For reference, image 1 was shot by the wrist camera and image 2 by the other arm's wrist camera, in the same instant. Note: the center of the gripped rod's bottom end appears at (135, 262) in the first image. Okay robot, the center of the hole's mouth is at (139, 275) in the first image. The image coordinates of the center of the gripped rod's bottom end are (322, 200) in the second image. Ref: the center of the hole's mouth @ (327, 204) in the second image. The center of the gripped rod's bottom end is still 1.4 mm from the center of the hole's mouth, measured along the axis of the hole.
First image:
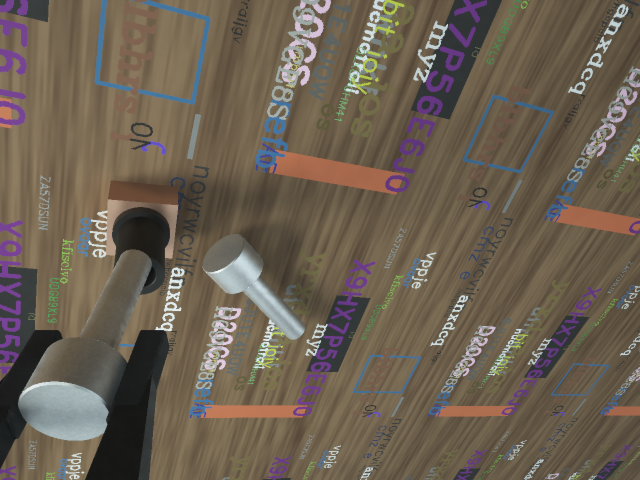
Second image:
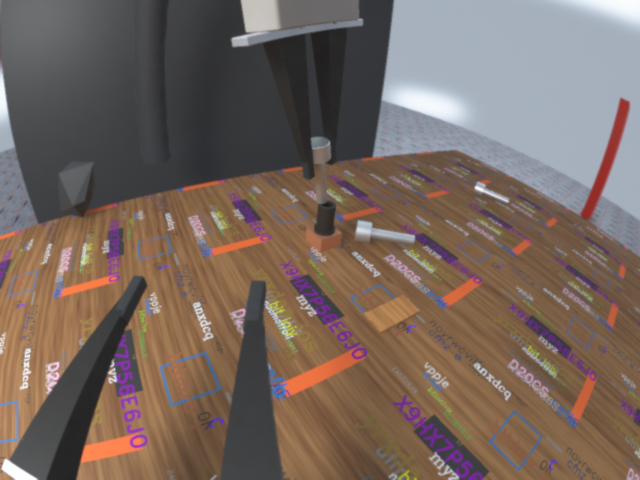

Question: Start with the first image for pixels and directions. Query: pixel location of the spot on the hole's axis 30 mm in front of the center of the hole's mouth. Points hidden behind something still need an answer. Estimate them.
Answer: (136, 335)
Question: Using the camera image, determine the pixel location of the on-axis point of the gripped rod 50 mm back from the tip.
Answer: (83, 375)
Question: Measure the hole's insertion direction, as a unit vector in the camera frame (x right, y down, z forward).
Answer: [-0.25, -0.56, 0.79]
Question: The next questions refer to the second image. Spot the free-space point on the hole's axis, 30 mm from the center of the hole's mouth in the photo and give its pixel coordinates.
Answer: (330, 175)
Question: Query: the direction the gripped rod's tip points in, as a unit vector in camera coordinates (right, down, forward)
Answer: [0.08, 0.73, 0.68]
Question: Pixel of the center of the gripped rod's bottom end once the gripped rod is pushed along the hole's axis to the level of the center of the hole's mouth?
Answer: (321, 201)
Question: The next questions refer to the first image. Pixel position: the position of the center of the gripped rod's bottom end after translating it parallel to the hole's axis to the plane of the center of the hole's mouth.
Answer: (135, 260)
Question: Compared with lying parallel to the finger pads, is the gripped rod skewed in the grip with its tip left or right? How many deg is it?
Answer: 0 degrees
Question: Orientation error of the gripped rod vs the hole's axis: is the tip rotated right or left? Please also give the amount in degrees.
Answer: right, 13 degrees
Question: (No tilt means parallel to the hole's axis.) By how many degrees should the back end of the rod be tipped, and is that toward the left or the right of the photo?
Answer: 13°, toward the right.
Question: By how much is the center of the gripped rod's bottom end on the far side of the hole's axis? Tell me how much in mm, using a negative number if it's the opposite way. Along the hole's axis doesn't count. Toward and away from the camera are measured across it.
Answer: -7
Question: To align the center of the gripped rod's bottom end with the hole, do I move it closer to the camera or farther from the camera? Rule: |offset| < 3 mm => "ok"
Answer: farther
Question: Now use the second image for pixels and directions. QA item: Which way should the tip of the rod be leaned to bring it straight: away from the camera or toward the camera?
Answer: The tip should be leaned 10° toward the camera.
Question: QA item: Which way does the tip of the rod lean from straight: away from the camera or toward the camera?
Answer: The tip leans 10° away from the camera.
